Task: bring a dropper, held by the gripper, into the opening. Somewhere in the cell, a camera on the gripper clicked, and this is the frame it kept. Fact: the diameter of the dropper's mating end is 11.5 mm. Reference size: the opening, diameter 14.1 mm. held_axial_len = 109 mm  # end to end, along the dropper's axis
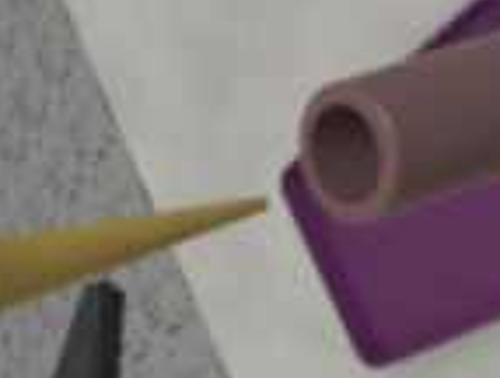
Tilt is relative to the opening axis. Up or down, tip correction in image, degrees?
Up 2°

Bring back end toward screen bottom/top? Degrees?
Toward screen bottom, 2°

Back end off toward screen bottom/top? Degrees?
Toward screen top, 2°

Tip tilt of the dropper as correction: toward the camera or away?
As correction, the tip should be tilted 8° toward the camera.

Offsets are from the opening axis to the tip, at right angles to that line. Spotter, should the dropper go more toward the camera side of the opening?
Yes

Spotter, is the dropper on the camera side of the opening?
No

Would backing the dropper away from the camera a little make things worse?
Yes

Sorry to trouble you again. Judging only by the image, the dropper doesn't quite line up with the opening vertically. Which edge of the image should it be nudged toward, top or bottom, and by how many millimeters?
Top, 3.1 mm

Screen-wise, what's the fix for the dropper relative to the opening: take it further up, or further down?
Take it further up on the screen.
